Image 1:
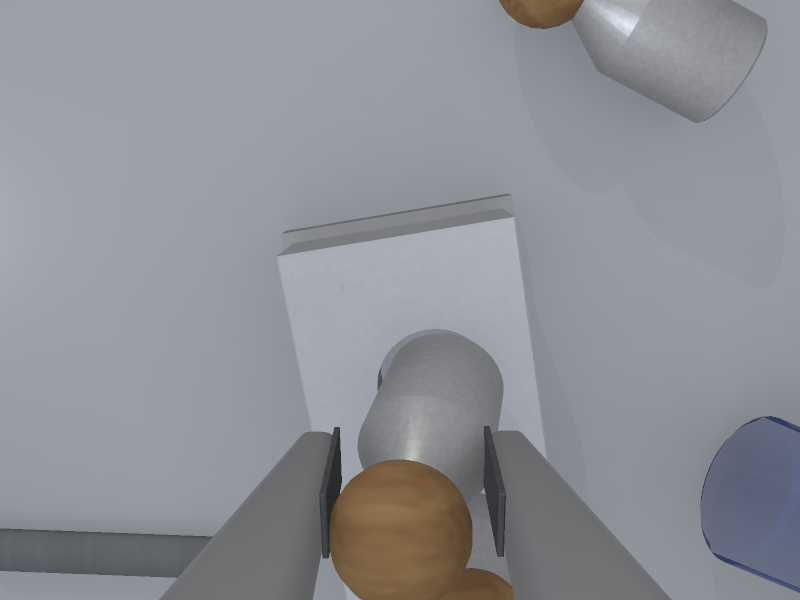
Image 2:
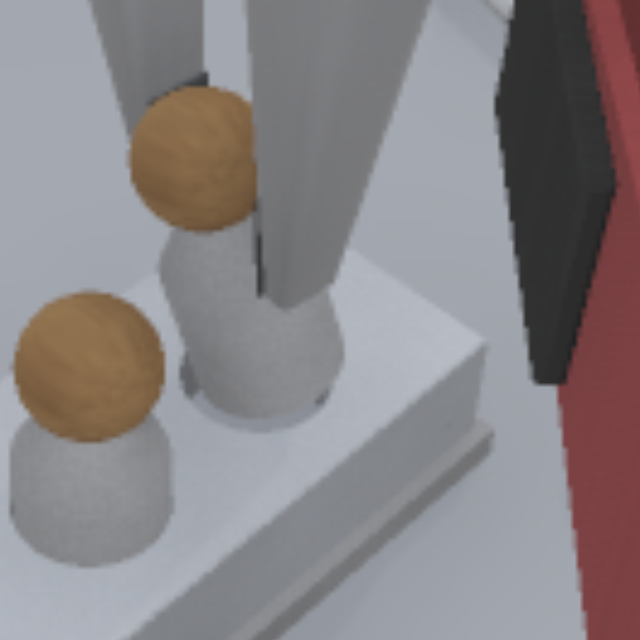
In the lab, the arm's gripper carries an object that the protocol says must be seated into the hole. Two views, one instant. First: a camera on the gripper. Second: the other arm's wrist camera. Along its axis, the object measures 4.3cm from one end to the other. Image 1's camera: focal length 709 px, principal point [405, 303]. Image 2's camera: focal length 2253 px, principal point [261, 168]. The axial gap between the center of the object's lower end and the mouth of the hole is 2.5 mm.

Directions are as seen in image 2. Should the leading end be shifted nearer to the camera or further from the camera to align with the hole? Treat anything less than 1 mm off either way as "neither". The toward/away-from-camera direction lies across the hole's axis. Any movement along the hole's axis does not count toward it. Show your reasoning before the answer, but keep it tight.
Image 2: leading end at [271, 364], hole at [256, 373]
Image 1: leading end at [445, 384], hole at [435, 385]
Let g be the gap along the axis, d the offset away from image 2's camera, and s the offset to the right in image 2
s ≈ 1.7 mm
In image 2 it looks 1.3 mm out along the axis: 0.66 g + 0.75 d = 1.3
In image 1 it looks 0.0 mm out along the axis: 0.32 g - 0.68 d - 0.66 s = 0.0
Solving: g = 2.5 mm, d = -0.5 mm
So: neither

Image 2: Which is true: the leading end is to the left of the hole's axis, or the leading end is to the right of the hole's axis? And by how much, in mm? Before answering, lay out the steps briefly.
Leading end at [271, 364], hole at [256, 373]
Gap along the axis ≈ 2.5 mm
Pushed straight in, it lands at [270, 377]
Its miss has a component of 14.1 px to the right
Scale that way ≈ 8.07 px/mm
Offset = 14.1 / 8.07 = 1.7 mm
So: Right, 1.7 mm

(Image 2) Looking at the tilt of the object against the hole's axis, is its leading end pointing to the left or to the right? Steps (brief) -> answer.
Leading end at [271, 364]
30 mm back along its center line: [213, 189]
If it were straight, that would be at [284, 190]
The difference has a component of 71.4 px to the left
At about 8.76 px/mm, that's 71.4 / 8.76 = 8.2 mm
Its tail end leans asin(8.2 / 30) = 16° that way, so its leading end points to the right
So: Right

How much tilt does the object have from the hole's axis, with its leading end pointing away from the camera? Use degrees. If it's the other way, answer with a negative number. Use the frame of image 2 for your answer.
-1
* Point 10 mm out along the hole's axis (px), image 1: [437, 406]
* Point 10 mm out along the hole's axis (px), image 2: [260, 319]
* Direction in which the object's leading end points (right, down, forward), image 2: [0.23, 0.73, 0.65]
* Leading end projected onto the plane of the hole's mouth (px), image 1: [444, 379]

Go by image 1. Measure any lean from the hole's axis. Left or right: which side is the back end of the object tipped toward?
Left
